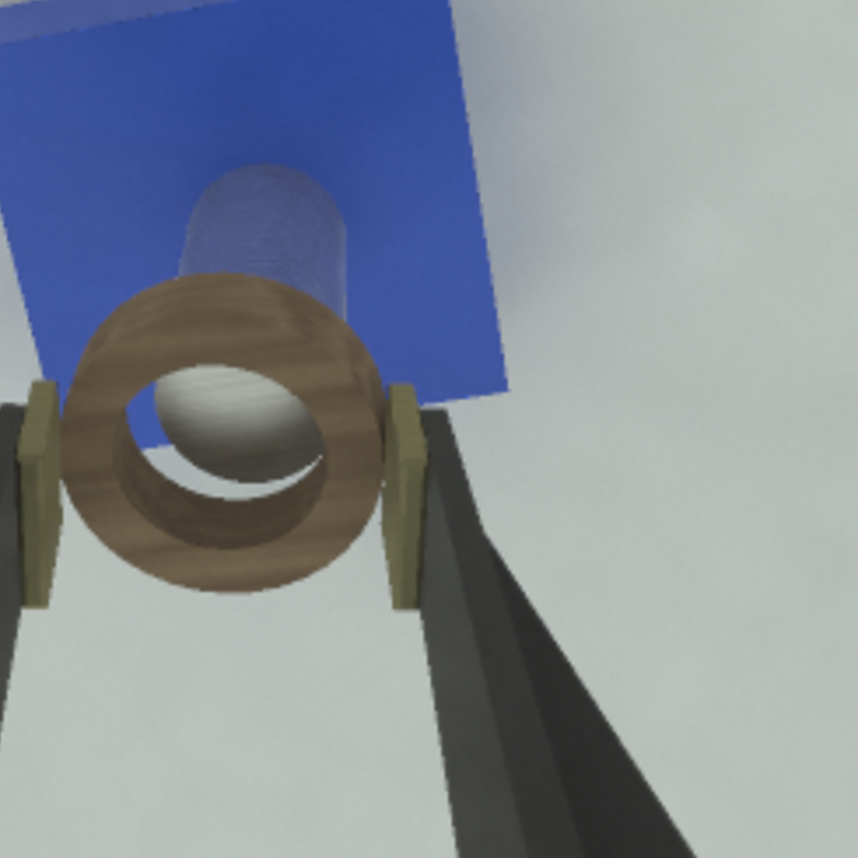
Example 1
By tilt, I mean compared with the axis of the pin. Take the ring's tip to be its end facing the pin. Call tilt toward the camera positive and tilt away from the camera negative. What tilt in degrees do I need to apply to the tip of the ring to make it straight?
-6.4°
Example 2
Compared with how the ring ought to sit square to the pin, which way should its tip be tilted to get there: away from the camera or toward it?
Away from the camera
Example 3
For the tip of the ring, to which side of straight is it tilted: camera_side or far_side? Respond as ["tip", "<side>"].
["tip", "camera_side"]
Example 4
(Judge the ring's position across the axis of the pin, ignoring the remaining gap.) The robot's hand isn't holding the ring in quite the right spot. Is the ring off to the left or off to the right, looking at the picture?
It's off to the left.
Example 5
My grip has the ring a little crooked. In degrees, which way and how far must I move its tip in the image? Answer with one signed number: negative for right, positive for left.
2.4°
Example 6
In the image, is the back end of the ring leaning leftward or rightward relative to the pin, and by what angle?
Leftward, 2.4°
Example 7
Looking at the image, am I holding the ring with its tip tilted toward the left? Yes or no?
No
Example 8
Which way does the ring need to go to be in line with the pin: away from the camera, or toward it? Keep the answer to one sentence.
It needs to go away from the camera.
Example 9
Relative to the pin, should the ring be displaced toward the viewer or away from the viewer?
Away from the viewer
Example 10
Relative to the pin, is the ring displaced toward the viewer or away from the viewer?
Toward the viewer
